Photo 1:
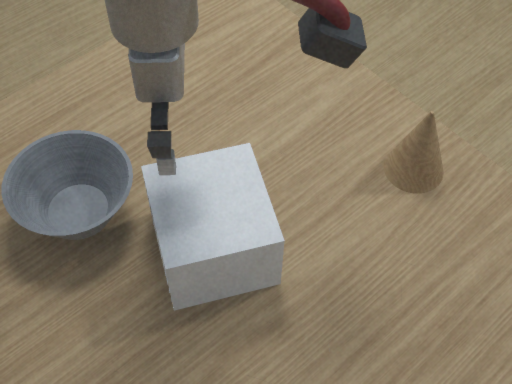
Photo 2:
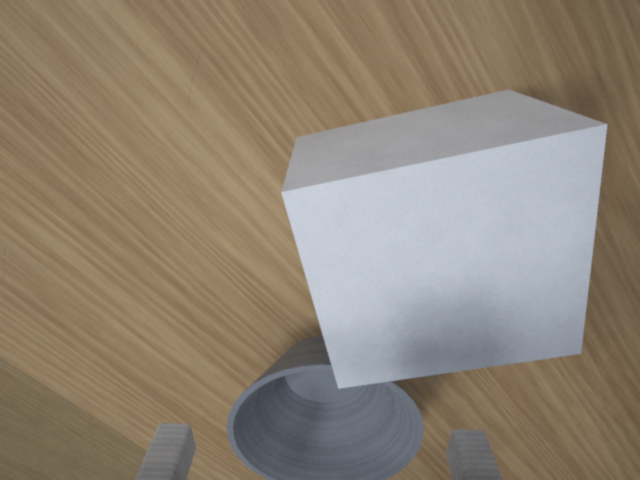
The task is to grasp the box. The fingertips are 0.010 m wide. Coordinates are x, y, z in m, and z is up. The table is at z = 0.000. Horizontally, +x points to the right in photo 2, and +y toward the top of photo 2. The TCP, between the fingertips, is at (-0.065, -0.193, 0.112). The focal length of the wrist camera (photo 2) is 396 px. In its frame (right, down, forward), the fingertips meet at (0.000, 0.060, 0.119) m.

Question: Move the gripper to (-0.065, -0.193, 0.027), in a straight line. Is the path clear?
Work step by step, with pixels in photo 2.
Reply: Path of the gripper's tip: (320, 439) to (323, 278)
Height above the table: 0.112 m to 0.027 m
After 0.043 m, a finger hits the box at (420, 353).
Answer: No.

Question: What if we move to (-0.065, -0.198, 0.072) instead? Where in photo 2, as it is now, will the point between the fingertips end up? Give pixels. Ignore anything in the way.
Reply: (322, 354)
